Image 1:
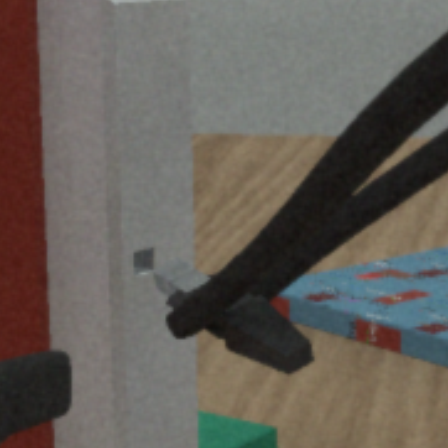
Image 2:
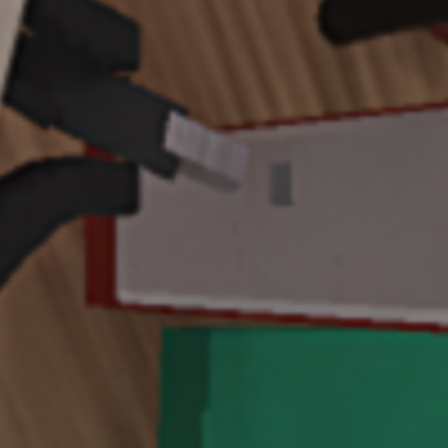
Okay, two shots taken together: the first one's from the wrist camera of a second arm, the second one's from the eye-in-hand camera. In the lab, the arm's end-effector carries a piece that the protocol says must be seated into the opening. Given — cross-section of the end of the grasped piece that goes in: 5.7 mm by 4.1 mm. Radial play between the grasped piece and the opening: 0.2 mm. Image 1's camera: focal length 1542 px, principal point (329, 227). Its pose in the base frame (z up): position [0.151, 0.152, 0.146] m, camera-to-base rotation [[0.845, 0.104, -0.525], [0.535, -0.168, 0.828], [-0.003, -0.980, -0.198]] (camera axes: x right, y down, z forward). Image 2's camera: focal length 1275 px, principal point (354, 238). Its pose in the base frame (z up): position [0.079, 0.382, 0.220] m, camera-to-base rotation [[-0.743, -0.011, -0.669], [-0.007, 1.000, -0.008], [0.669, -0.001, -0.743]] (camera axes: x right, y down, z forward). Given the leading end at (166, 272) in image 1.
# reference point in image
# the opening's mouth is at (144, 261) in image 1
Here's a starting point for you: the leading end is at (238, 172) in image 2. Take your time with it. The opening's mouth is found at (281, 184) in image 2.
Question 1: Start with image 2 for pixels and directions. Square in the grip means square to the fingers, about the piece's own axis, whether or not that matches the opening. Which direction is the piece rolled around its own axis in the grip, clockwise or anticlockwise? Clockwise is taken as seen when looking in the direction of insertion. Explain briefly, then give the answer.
Across its leading end, its midline runs from (236, 190) to (241, 154)
Square in the fingers, that would run from (232, 191) to (245, 153)
So it's rolled about 22° anticlockwise
=> anticlockwise
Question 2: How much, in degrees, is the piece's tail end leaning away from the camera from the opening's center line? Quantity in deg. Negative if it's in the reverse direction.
11
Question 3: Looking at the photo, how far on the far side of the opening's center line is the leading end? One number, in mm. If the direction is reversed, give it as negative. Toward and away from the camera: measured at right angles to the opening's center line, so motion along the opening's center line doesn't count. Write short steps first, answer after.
Image 2: leading end at (238, 172), opening at (281, 184)
Image 1: leading end at (166, 272), opening at (144, 261)
Let g be the gap along the axis, d the offset away from image 2's camera, and s the offset downward in image 2
s ≈ -1.5 mm
In image 2 it looks 5.7 mm out along the axis: 0.78 g + 0.63 d = 5.7
In image 1 it looks 1.5 mm across the axis (down is positive): 0.97 d - 0.22 s = 1.5
Solving: g = 6.3 mm, d = 1.2 mm
=> 1.2
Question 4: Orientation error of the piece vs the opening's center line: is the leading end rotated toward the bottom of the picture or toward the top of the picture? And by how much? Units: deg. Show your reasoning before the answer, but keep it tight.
Leading end at (238, 172)
30 mm back along its center line: (37, 78)
If it were straight, that would be at (37, 166)
The difference has a component of 90.3 px toward the top of the picture
At about 8.23 px/mm, that's 90.3 / 8.23 = 11.0 mm
Its tail end leans asin(11.0 / 30) = 22° that way, so its leading end points toward the bottom of the picture
=> 22° down
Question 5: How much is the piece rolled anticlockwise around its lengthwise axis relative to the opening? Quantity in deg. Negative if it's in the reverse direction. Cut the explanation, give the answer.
20
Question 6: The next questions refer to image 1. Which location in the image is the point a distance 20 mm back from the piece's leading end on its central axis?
(224, 309)
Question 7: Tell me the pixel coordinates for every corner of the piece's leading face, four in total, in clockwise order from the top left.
(151, 269), (177, 257), (181, 275), (156, 288)
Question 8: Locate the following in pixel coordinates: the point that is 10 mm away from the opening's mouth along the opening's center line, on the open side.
(186, 267)
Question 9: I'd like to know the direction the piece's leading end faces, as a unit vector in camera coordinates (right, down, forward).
[-0.59, -0.31, 0.75]
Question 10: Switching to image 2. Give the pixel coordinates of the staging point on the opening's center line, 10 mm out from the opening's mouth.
(222, 183)
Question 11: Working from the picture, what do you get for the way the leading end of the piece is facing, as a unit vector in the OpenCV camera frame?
[0.79, 0.36, 0.50]
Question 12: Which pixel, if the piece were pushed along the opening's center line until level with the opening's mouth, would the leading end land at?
(276, 173)
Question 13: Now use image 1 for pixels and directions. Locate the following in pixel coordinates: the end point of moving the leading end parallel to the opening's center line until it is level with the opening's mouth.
(139, 268)
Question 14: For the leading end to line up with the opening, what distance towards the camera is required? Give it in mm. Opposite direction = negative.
-1.2
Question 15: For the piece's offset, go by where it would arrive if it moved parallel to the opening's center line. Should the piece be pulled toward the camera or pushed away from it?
pushed
